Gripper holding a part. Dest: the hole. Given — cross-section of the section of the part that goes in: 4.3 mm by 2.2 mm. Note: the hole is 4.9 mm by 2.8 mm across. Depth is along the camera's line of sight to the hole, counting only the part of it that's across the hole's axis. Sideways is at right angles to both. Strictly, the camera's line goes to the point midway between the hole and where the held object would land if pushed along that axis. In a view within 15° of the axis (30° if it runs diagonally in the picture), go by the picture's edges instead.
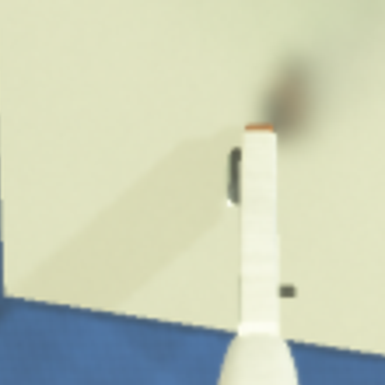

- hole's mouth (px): (245, 179)
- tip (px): (258, 148)
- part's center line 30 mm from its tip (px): (258, 348)
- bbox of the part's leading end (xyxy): [244, 122, 272, 173]
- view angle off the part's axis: 25°
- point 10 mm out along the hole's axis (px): (218, 234)
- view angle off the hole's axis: 28°
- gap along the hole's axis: 2.8 mm
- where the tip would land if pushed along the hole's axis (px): (265, 133)
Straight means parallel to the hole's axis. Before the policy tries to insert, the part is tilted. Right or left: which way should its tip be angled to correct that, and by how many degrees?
Right, 11 degrees
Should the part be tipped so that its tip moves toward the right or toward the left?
Its tip should move toward the right.
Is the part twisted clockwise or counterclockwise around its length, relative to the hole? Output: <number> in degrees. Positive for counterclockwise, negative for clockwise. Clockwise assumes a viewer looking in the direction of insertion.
3
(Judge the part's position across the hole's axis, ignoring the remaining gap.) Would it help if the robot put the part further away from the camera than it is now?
Yes
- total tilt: 12°
